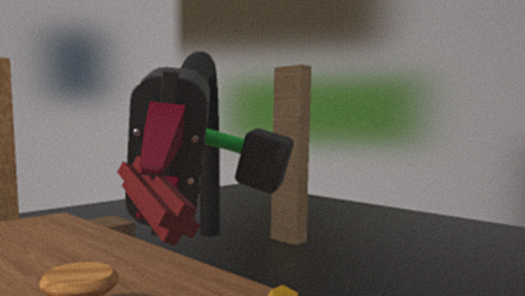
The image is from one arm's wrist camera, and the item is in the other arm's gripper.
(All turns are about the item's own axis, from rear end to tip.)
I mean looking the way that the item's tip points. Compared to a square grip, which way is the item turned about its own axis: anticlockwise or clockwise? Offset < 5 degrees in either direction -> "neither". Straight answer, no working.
anticlockwise
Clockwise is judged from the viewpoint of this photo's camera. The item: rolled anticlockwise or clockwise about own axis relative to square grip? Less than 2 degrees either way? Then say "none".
clockwise
